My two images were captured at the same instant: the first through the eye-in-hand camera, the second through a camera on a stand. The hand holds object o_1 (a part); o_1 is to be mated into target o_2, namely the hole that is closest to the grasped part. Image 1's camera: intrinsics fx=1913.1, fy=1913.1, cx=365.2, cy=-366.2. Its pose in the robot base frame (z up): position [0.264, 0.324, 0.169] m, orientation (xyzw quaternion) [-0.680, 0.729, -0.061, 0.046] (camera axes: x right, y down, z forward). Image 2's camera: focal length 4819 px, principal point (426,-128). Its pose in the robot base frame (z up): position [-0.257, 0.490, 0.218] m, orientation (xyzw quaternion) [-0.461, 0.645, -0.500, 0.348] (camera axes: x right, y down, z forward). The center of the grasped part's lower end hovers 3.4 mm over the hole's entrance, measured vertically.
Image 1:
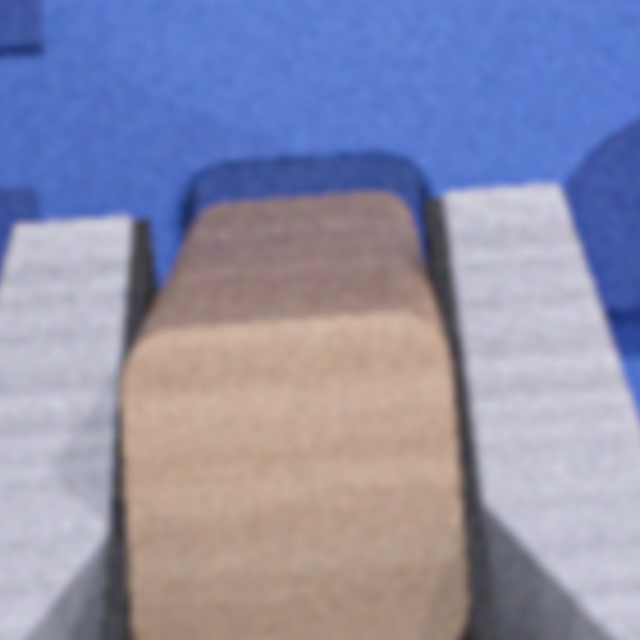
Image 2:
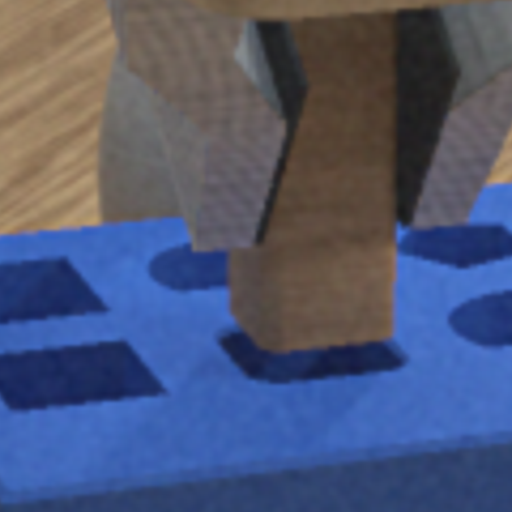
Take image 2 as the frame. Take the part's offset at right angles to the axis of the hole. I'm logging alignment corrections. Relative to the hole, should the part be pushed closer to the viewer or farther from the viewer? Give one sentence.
It should be pushed farther from the viewer.
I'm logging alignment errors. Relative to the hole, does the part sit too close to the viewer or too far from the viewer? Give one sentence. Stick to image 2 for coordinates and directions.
It sits too close to the viewer.
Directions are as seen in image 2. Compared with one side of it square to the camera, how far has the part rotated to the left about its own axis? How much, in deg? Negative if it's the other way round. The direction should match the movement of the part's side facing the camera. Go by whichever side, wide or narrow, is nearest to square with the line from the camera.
-18
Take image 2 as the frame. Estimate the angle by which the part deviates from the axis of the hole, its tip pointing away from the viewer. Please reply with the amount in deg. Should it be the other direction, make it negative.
0
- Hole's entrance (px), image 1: (308,293)
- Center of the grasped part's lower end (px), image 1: (306,314)
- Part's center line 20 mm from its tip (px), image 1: (301,379)
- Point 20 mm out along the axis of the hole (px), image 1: (304,353)
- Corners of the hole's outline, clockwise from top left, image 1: (175,173), (424,154), (444,415), (190,435)
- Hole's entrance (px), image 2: (310,347)
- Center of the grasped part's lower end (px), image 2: (311,322)
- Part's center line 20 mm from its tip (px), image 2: (312,155)
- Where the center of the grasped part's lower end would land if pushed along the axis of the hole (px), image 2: (311,350)
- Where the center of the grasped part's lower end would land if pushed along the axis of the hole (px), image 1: (306,304)
